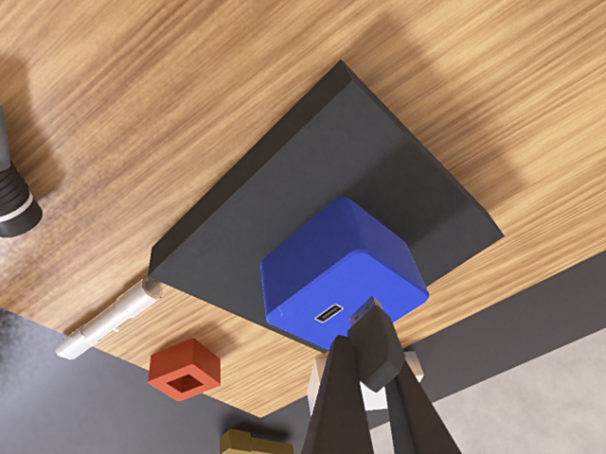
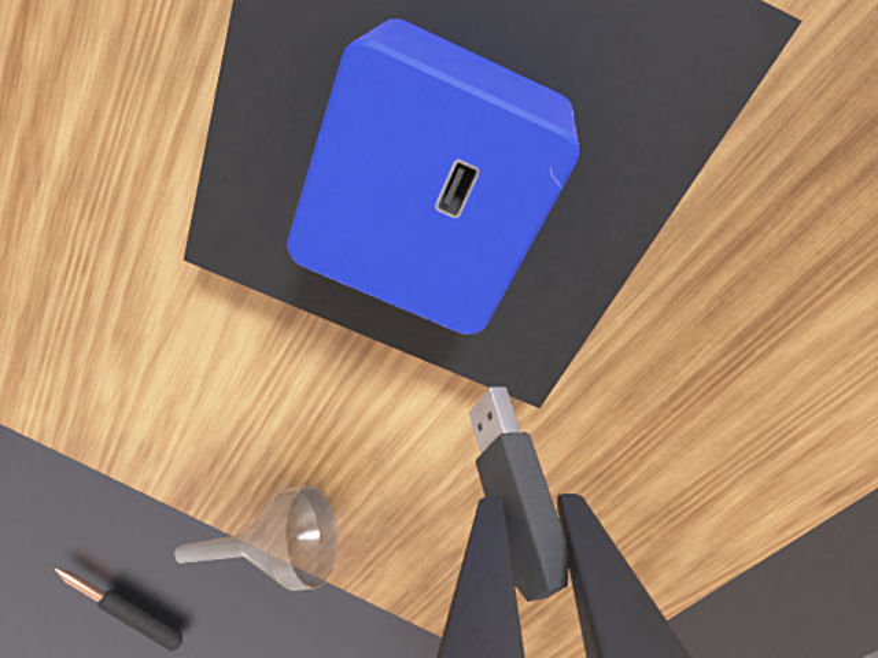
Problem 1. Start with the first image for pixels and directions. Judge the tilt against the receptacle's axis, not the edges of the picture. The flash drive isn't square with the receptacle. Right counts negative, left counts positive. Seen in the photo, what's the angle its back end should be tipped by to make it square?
-3°
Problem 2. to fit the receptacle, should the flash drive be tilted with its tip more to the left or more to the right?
left
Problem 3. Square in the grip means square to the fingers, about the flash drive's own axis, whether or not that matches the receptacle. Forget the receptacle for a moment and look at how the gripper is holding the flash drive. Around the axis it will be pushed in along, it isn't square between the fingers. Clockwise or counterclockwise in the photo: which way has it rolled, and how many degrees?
clockwise, 23 degrees
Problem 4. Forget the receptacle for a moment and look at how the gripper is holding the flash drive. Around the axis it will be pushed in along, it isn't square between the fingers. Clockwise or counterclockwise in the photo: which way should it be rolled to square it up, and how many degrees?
counterclockwise, 23 degrees
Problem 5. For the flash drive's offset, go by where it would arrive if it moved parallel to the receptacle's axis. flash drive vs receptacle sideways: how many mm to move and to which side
15 mm, left
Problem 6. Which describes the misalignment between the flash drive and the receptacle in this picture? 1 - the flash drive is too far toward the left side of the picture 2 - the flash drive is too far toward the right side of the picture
2
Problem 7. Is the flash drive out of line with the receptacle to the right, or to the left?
right
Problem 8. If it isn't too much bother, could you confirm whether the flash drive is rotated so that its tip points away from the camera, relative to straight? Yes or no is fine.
Yes
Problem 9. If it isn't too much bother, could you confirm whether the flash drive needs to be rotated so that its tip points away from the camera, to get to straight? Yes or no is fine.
No
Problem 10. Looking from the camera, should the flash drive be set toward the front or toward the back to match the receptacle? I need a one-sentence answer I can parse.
It should be set toward the back.
